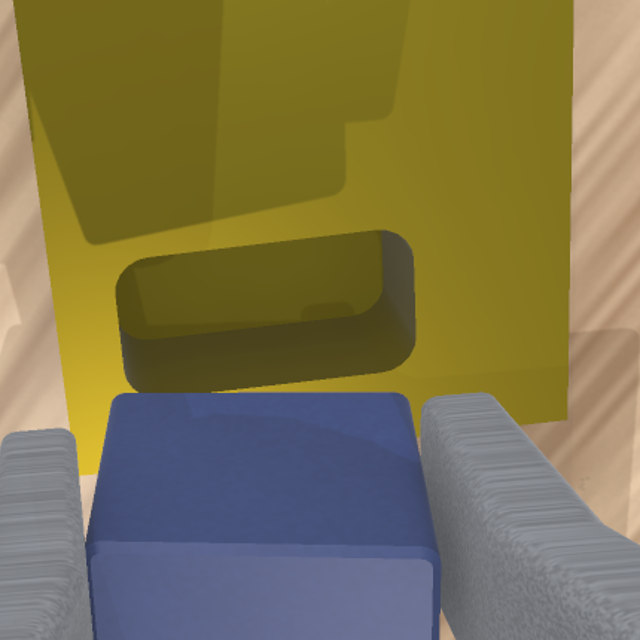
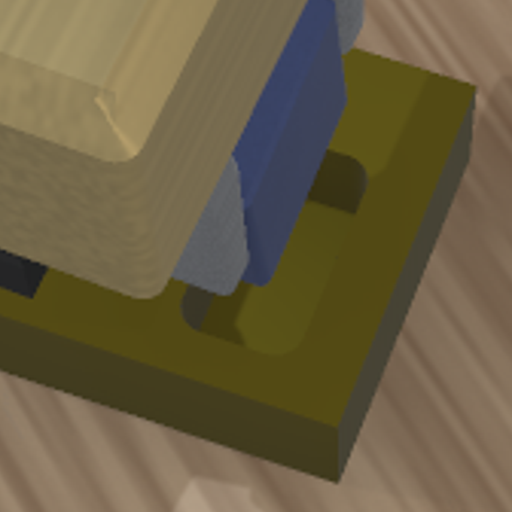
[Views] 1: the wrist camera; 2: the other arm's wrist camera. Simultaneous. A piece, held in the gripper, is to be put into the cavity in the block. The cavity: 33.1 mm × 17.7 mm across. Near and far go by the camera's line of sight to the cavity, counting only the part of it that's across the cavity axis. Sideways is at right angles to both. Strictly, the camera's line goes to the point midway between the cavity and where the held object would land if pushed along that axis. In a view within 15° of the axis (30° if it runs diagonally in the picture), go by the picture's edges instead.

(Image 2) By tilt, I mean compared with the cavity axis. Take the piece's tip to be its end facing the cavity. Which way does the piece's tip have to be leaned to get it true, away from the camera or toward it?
Toward

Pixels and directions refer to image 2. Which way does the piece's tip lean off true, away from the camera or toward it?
Away

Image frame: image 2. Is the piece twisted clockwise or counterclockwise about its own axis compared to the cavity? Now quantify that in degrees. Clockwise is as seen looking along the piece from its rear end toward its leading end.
Clockwise, 2°

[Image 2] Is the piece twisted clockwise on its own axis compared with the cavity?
Yes

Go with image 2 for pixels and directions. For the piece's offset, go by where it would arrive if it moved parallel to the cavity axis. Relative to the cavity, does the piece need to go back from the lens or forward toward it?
Back from the lens, 5.1 mm.

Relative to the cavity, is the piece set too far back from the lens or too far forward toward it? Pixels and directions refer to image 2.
Too far forward toward the lens, 5.1 mm.

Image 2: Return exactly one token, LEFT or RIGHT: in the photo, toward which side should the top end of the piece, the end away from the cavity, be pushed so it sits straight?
RIGHT

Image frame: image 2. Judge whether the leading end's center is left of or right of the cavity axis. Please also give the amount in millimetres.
Left, 0.9 mm
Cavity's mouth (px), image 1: [266, 316]
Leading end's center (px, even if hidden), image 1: [259, 445]
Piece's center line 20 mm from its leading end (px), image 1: [259, 576]
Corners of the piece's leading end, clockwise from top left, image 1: [118, 395], [402, 394], [401, 496], [125, 493]
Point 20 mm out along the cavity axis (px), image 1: [301, 405]
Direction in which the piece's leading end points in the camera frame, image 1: [0.15, -0.37, 0.92]
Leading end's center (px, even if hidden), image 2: [264, 176]
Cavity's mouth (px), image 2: [275, 242]
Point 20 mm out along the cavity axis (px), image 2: [269, 160]
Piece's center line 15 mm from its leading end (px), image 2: [251, 123]
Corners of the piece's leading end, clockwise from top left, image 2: [263, 70], [344, 98], [264, 284], [183, 254]
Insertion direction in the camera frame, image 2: [0.00, 0.32, 0.95]
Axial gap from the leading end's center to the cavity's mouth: 24.2 mm
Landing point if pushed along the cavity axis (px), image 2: [271, 275]
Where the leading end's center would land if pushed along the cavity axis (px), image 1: [223, 331]

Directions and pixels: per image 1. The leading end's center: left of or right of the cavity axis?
Left

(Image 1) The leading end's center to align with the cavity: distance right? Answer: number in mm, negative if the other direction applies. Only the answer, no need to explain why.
5.2
